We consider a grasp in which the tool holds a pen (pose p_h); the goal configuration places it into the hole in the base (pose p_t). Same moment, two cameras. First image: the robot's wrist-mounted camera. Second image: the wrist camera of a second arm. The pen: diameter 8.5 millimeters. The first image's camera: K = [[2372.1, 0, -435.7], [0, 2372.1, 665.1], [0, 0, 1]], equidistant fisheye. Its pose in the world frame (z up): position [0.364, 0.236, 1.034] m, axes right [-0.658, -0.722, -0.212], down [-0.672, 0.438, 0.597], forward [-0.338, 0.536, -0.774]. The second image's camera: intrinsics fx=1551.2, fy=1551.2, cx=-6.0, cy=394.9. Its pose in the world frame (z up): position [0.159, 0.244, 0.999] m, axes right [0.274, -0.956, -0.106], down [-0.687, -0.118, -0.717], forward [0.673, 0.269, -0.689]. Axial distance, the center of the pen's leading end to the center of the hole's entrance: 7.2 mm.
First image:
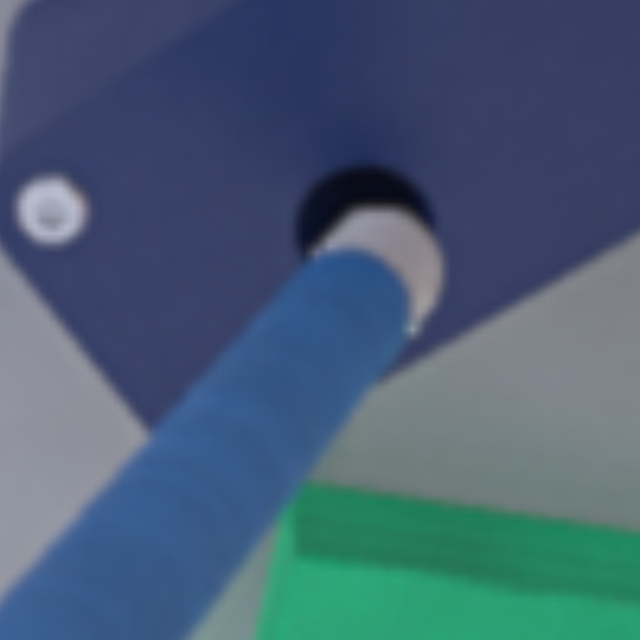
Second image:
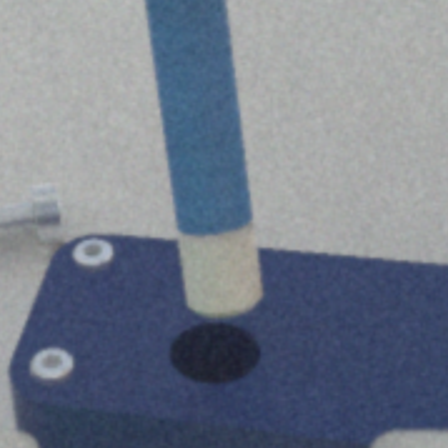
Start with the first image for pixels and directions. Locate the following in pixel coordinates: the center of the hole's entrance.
(365, 229)
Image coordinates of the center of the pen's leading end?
(386, 263)
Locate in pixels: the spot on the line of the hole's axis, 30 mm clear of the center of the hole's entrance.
(399, 441)
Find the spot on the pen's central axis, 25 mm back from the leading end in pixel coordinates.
(294, 379)
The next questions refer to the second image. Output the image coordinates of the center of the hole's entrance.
(214, 352)
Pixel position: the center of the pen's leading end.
(225, 306)
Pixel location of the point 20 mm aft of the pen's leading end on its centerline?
(203, 136)
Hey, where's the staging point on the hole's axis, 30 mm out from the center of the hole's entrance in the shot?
(212, 140)
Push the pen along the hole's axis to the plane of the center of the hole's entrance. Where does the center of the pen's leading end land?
(225, 352)
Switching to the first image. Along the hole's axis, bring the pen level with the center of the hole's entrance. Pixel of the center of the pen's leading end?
(378, 219)
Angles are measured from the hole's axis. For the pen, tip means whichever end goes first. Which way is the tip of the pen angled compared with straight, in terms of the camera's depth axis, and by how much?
Away from the camera, 12.7°
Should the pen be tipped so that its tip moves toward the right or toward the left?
Its tip should move toward the left.
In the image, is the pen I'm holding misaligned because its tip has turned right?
Yes
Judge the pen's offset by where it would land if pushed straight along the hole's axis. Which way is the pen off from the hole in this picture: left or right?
right
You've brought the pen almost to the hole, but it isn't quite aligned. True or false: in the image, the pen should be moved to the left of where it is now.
True
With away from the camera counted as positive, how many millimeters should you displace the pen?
0.7 mm
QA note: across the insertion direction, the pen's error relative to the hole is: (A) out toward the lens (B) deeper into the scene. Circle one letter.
A
